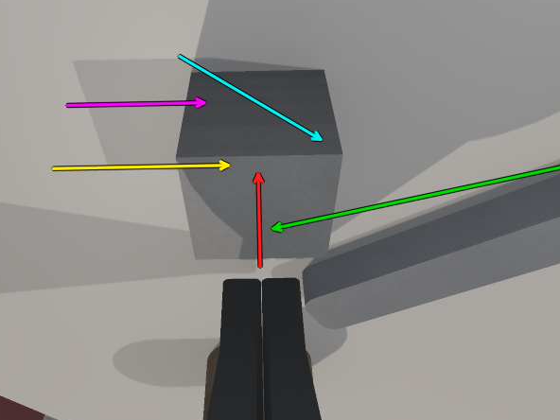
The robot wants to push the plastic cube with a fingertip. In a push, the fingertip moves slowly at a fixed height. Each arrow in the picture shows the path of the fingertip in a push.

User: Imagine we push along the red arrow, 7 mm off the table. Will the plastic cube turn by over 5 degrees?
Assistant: No
